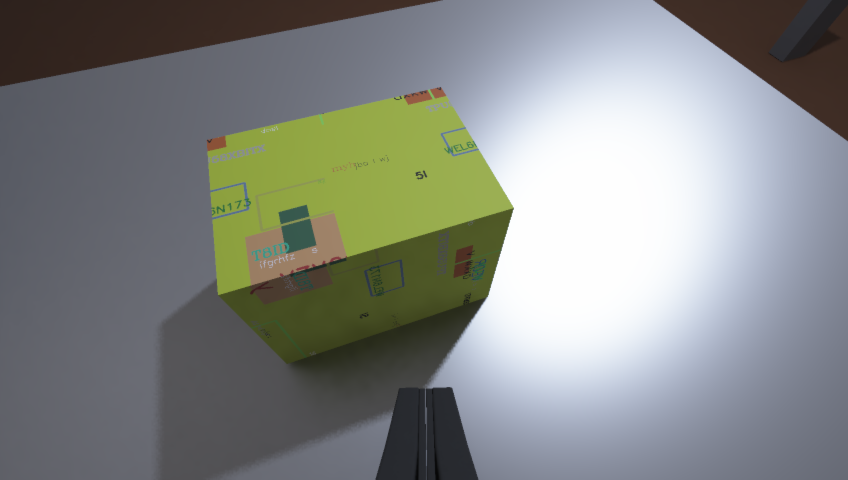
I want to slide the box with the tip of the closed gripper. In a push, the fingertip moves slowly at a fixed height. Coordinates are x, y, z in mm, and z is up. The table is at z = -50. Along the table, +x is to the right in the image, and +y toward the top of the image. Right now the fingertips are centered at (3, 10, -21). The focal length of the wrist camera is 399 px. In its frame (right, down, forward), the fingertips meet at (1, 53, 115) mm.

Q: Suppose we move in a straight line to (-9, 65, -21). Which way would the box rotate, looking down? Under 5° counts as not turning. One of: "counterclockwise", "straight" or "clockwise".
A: counterclockwise

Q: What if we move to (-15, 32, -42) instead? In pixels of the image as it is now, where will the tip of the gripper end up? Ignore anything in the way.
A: (377, 366)

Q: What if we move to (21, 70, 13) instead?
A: (488, 184)

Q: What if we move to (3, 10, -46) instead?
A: (428, 435)
